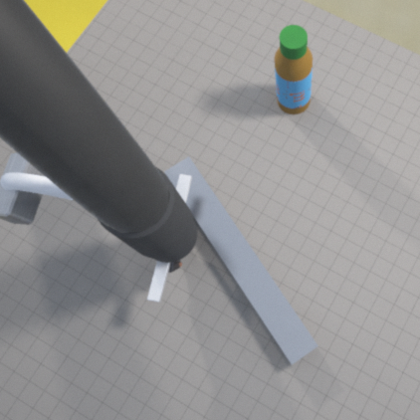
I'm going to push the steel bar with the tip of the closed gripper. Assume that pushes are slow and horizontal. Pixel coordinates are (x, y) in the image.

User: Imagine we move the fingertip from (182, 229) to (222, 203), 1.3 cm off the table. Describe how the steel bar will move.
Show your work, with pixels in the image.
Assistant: In the image, it goes mostly right.
The center of mass is at (238, 256).
The push's line passes above the center of mass.
Pushing right, above the center of mass, turns it clockwise.
Answer: It slides, and turns clockwise by about 20° (seen from above).
